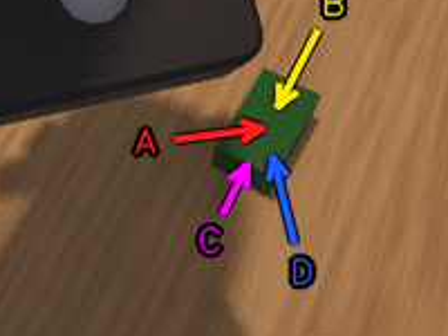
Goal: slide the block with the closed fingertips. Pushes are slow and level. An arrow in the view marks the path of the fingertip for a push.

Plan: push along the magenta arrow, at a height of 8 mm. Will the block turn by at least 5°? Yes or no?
No
